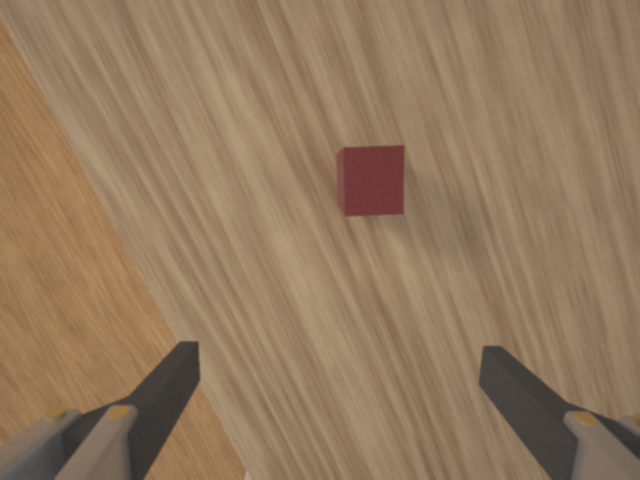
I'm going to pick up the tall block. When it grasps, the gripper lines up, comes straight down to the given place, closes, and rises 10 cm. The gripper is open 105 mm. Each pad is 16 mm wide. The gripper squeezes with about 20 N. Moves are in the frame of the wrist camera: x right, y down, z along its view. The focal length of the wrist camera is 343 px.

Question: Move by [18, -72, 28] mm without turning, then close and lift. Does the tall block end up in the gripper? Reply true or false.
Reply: false
